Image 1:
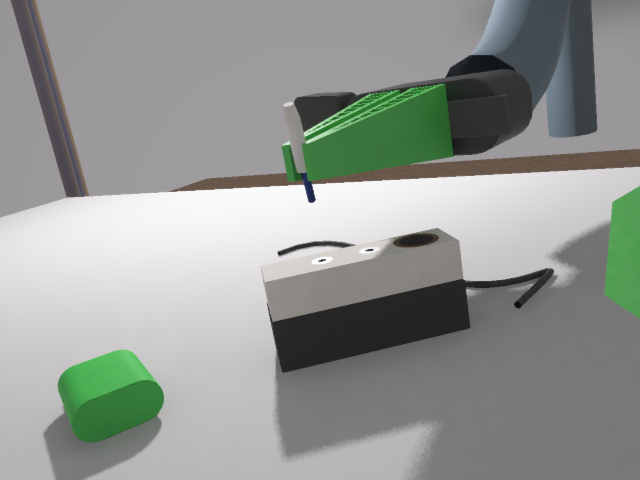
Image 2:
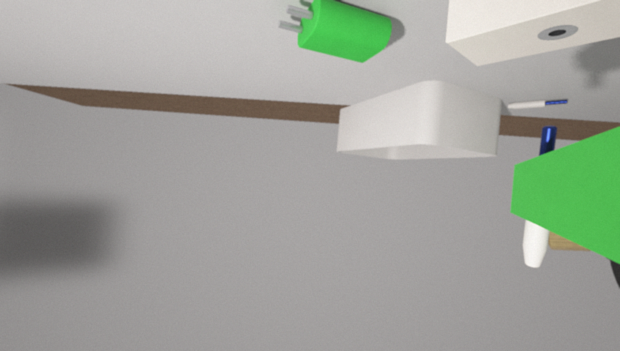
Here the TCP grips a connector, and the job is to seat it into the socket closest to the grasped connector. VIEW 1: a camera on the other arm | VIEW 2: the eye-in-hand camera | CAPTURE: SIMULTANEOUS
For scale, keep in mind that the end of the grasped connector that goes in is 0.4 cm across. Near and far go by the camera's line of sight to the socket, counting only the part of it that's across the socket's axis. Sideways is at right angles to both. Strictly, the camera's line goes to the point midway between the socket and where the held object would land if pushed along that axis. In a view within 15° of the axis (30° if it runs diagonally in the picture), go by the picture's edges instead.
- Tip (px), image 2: (549, 126)
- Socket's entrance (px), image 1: (322, 260)

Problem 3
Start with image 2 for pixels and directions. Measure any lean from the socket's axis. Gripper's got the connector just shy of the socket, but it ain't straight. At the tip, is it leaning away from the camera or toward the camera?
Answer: Toward

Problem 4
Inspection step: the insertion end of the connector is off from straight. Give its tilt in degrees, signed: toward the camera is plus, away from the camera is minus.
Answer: 18.3°
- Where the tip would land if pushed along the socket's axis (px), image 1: (322, 260)
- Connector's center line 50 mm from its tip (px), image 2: (532, 261)
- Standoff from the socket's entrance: 30.6 mm

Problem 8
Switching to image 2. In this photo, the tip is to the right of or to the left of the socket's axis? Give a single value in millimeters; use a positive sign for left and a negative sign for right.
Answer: -0.3
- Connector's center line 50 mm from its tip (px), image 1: (288, 105)
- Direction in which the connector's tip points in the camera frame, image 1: [0.20, 0.82, 0.54]
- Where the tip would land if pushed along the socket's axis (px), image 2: (558, 33)

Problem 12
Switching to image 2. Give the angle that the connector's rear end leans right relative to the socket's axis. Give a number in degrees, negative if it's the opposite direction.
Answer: -1.7
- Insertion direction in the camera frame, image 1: [0.17, 0.95, 0.26]
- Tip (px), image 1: (312, 201)
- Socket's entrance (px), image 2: (557, 32)
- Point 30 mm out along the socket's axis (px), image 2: (549, 124)
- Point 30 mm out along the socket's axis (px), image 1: (311, 202)
